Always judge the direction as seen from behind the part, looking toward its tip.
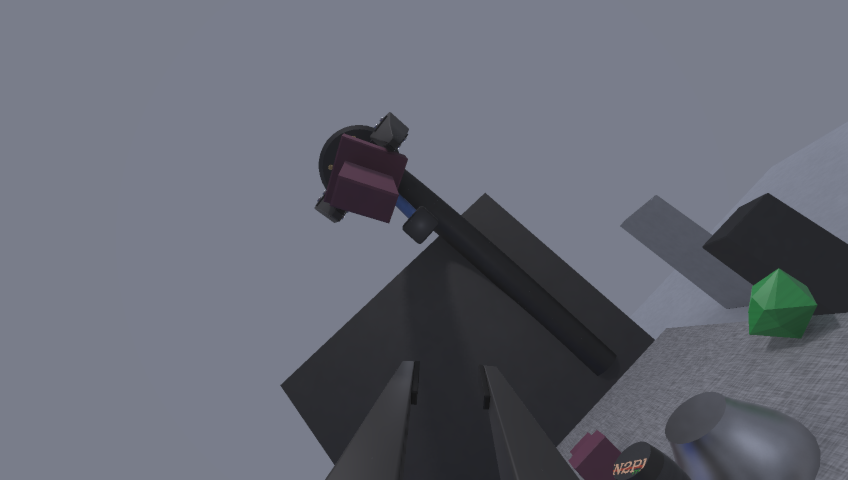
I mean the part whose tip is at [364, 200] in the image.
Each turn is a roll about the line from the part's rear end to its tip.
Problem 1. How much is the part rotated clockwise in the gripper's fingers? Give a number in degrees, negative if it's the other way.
21
